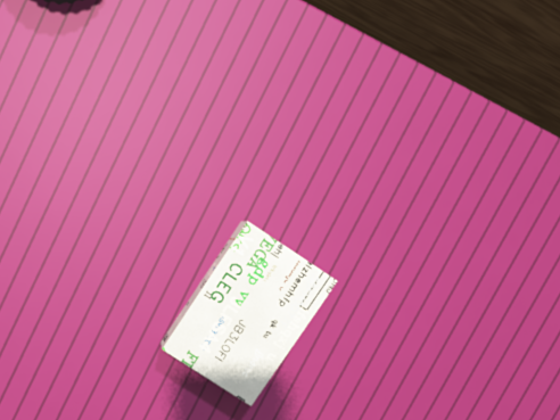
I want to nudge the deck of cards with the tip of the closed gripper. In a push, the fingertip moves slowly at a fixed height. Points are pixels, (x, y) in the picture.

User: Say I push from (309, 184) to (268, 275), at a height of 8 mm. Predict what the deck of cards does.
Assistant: It slides along with almost no turn.
